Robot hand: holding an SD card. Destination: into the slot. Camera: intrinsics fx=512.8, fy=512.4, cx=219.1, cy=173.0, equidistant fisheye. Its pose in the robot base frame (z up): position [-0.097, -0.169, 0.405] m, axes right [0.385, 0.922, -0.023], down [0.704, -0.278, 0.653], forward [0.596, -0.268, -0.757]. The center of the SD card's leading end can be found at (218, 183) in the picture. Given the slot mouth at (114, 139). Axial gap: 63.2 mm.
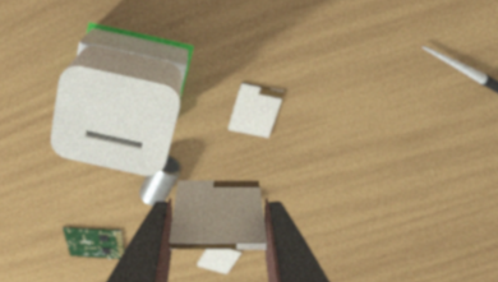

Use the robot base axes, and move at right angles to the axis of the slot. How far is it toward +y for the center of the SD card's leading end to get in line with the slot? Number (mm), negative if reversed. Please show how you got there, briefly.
Move to the right ≈ -38.4 mm, along [0.56, 0.83, -0.02]
Move away from the viewer ≈ 20.7 mm, along [0.81, -0.54, 0.23]
y: -38.4 × 0.83 + 20.7 × -0.54 = -43.0 mm
Final answer: -43.0
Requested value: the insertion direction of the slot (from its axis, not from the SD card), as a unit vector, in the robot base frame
[0.19, -0.14, -0.97]
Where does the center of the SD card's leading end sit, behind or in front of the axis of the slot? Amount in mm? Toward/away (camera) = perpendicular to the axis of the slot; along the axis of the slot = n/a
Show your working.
Leading end at (218, 183), slot at (114, 139)
Gap along the axis ≈ 63.2 mm
Pushed straight in, it lands at (212, 108)
Its miss has a component of 46.2 px toward the viewer
Scale that way ≈ 2.23 px/mm
Offset = 46.2 / 2.23 = 20.7 mm
Final answer: in front, 20.7 mm
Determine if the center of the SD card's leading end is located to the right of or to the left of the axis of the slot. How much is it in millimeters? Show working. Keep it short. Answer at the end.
Leading end at (218, 183), slot at (114, 139)
Gap along the axis ≈ 63.2 mm
Pushed straight in, it lands at (212, 108)
Its miss has a component of 92.4 px to the right
Scale that way ≈ 2.41 px/mm
Offset = 92.4 / 2.41 = 38.3 mm
Final answer: right, 38.3 mm
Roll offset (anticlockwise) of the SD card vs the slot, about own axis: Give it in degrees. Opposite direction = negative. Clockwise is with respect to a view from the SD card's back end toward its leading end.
+15
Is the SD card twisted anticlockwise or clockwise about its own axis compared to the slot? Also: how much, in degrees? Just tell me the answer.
anticlockwise, 15°
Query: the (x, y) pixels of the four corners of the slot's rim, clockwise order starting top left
(86, 130), (143, 143), (141, 148), (85, 136)
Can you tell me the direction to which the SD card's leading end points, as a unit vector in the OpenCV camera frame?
[0.00, -0.47, 0.88]
